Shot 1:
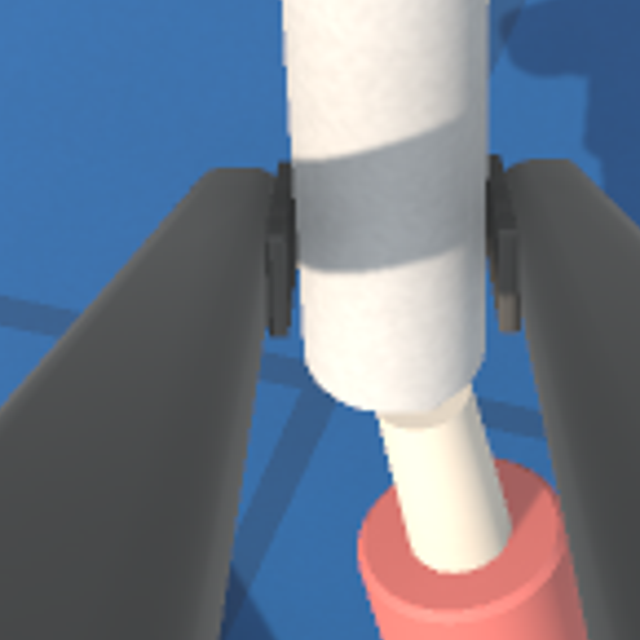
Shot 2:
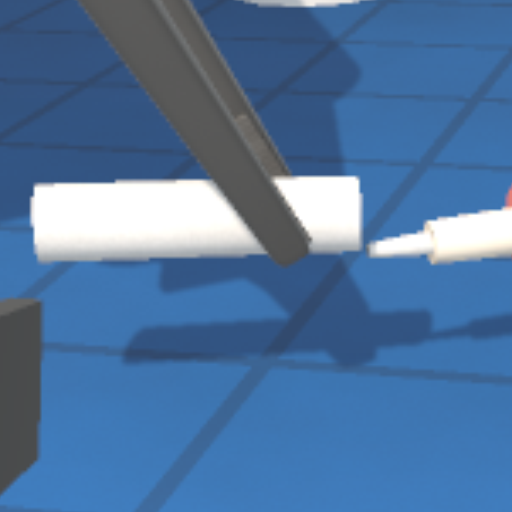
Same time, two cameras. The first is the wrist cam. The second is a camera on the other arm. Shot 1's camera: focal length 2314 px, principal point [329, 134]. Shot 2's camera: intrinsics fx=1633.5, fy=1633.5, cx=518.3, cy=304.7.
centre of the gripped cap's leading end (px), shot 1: [394, 348]
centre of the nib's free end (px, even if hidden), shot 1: [394, 291]
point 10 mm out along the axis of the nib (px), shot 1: [363, 178]
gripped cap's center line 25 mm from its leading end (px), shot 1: [386, 40]
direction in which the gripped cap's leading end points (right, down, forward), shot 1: [0.04, 0.74, 0.67]
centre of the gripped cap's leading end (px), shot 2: [359, 213]
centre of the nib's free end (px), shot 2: [368, 250]
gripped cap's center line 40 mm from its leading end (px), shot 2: [84, 222]
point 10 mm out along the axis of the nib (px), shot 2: [303, 259]
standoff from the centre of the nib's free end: 1.1 mm
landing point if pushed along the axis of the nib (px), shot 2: [366, 212]
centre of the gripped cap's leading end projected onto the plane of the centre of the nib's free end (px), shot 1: [397, 360]
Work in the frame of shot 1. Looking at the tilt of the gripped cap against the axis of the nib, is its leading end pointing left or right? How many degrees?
left, 10°
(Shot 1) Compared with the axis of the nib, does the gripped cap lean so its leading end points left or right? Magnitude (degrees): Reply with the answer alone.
left, 10°
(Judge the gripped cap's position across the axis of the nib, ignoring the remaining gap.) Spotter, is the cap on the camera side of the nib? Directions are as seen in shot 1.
Yes
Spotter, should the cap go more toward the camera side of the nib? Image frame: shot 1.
No
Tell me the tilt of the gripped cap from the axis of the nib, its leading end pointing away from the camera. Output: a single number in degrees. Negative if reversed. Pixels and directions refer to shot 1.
4
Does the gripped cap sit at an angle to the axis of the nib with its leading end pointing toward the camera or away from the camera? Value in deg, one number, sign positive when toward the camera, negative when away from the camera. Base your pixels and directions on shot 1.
-4
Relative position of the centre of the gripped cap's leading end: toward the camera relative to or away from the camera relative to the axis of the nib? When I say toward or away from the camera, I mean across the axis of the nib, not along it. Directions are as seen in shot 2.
toward
